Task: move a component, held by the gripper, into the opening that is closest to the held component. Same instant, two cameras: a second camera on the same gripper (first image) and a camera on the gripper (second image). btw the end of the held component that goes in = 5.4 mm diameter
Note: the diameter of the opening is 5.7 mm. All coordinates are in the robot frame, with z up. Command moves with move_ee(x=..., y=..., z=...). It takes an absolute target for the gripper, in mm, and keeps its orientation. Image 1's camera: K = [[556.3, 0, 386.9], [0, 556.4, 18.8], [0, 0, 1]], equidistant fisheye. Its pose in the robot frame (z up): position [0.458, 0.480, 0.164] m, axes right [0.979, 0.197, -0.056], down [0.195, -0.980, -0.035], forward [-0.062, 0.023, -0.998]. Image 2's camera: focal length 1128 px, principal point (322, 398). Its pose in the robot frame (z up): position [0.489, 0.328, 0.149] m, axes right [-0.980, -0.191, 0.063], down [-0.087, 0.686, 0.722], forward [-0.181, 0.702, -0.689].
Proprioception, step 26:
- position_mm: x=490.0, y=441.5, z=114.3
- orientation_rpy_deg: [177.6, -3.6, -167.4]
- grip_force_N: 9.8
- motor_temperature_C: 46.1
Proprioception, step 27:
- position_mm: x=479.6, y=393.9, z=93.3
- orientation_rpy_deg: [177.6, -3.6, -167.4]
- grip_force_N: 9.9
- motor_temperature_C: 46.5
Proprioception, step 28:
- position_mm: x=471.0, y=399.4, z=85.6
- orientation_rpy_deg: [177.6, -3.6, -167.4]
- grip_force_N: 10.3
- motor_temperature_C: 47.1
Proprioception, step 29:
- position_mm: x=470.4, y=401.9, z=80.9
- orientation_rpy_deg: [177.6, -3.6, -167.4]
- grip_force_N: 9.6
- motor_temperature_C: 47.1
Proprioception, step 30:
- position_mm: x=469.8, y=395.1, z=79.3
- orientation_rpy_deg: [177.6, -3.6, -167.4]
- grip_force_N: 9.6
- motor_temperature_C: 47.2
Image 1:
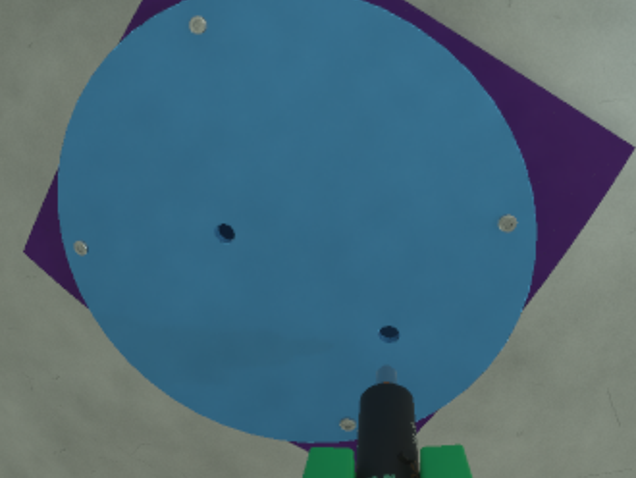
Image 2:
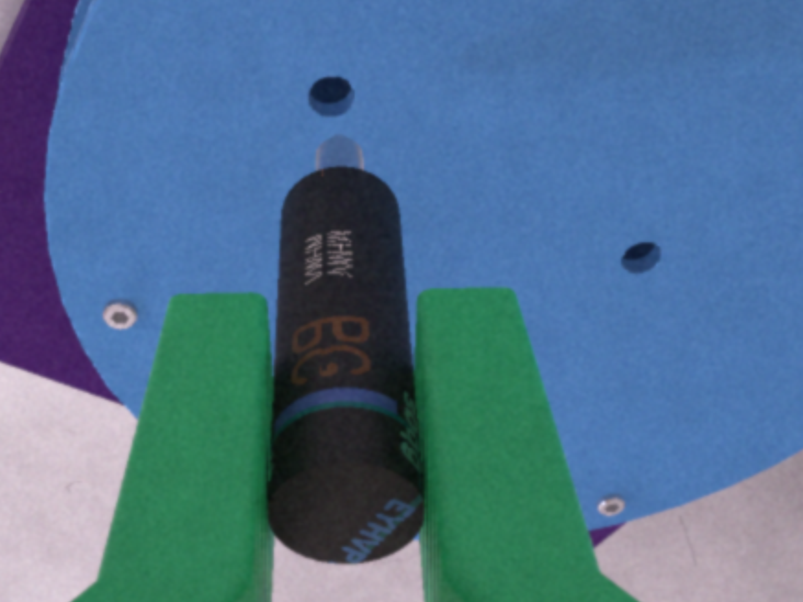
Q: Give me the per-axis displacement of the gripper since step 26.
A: x=-20.2, y=-46.4, z=-35.0
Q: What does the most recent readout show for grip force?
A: 9.6 N
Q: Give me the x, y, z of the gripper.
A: x=469.8, y=395.1, z=79.3
